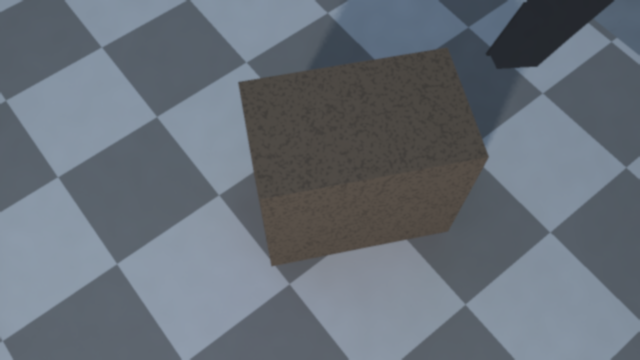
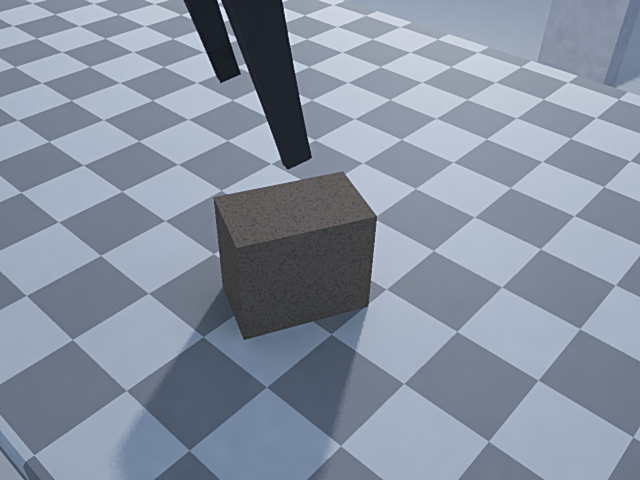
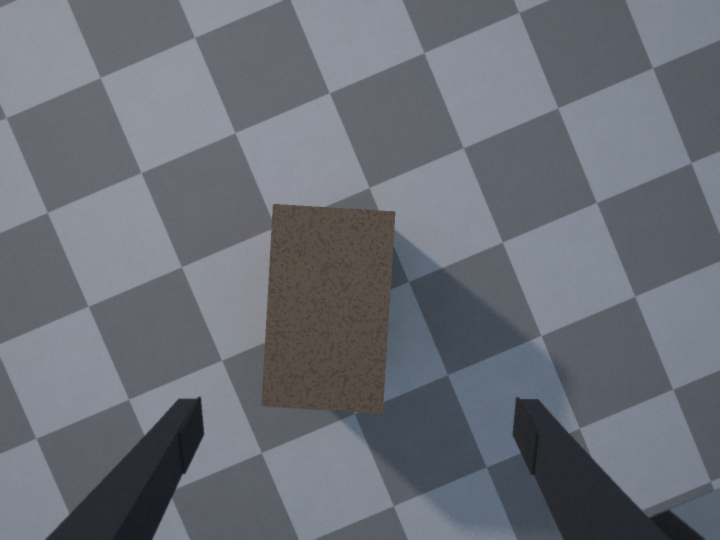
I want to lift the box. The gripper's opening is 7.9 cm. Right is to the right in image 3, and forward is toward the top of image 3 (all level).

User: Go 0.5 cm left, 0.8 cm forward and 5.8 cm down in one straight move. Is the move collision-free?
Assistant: Yes.
